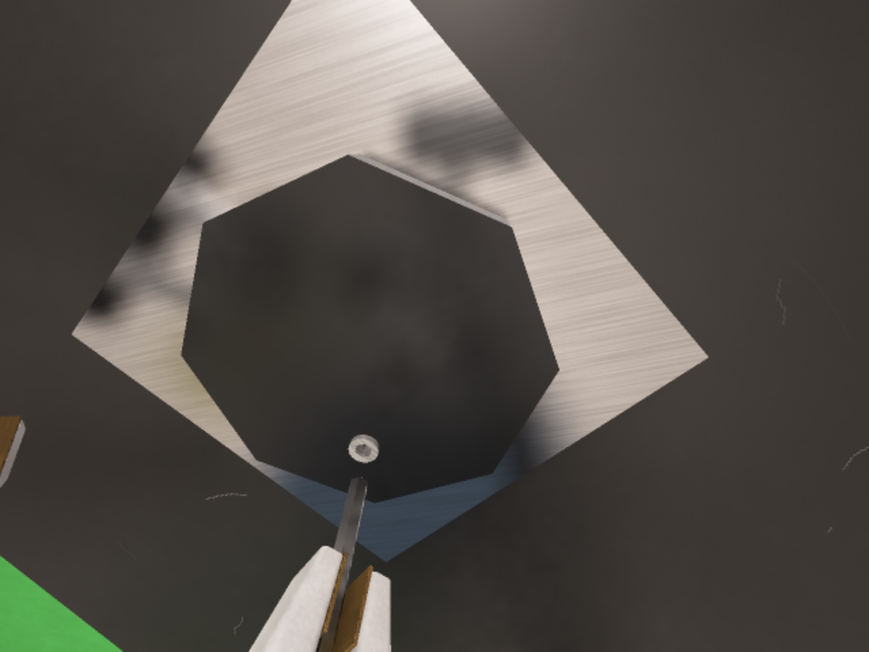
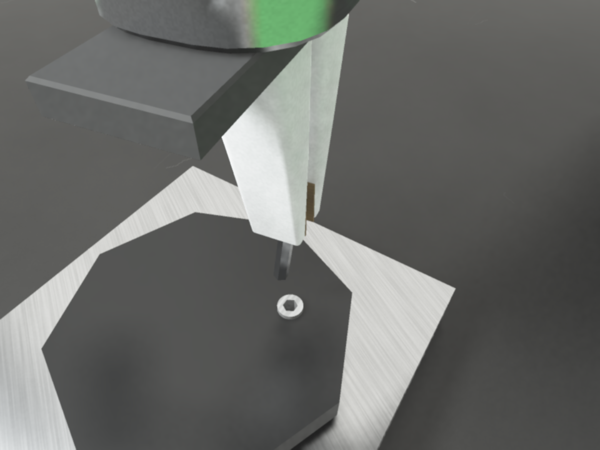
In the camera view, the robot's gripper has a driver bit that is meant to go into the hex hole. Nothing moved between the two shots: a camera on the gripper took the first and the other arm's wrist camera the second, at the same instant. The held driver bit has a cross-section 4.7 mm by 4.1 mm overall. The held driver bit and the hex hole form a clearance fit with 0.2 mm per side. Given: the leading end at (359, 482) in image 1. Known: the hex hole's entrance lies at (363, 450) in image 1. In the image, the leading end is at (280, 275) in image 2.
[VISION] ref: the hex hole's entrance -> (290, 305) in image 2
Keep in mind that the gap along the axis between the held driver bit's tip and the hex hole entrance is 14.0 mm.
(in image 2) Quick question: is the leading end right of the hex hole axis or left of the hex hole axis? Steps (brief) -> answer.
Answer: Leading end at (280, 275), hex hole at (290, 305)
Gap along the axis ≈ 14.0 mm
Pushed straight in, it lands at (281, 300)
Its miss has a component of 8.7 px left
Scale that way ≈ 2.96 px/mm
Offset = 8.7 / 2.96 = 2.9 mm
So: left

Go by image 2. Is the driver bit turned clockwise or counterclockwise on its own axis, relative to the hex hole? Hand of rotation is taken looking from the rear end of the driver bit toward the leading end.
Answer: counterclockwise

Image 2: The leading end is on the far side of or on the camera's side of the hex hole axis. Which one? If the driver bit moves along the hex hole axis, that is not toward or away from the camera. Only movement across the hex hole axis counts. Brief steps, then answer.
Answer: Image 2: leading end at (280, 275), hex hole at (290, 305)
Image 1: leading end at (359, 482), hex hole at (363, 450)
Let g be the gap along the axis, d the offset away from image 2's camera, and s the offset to the right in image 2
s ≈ -2.9 mm
In image 2 it looks 9.3 mm out along the axis: 0.54 g + 0.84 d + 0.01 s = 9.3
In image 1 it looks 7.4 mm out along the axis: 0.69 g - 0.1 d + 0.72 s = 7.4
Solving: g = 14.1 mm, d = 2.1 mm
So: far side

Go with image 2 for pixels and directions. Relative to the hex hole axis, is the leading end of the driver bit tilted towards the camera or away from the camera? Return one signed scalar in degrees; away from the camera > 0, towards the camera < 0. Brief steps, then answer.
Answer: Leading end at (280, 275)
10 mm back along its center line: (283, 254)
If it were straight, that would be at (280, 255)
The difference has a component of 1.4 px away from the camera
At about 2.58 px/mm, that's 1.4 / 2.58 = 0.5 mm
Its rear end leans asin(0.5 / 10) = 3° that way, so its leading end points towards the camera
So: -3

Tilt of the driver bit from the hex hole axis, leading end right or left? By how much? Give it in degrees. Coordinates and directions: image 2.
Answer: left, 6°
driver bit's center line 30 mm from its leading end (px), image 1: (328, 618)
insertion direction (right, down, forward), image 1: [0.08, -0.40, 0.92]
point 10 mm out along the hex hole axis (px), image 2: (290, 288)
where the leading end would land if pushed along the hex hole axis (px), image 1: (371, 444)
